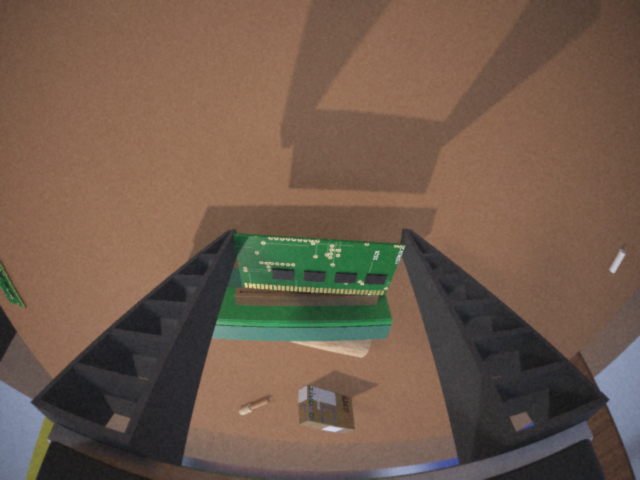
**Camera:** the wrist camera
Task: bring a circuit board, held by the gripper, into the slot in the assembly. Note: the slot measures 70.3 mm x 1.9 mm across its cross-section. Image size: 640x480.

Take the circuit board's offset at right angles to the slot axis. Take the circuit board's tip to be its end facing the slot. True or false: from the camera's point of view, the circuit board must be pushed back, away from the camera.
True
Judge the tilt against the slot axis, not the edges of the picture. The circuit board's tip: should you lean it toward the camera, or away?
toward
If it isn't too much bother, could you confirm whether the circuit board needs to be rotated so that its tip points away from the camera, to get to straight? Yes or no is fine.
No
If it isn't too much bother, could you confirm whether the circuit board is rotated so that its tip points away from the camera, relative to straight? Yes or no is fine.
Yes
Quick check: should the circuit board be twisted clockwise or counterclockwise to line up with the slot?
counterclockwise
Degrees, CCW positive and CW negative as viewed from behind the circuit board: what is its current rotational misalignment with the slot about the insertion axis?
-2.1°
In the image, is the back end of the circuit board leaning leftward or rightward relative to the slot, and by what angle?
Rightward, 2.8°
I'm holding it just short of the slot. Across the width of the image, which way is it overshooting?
To the right.
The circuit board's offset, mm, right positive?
4.0 mm
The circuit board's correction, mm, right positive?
-4.0 mm
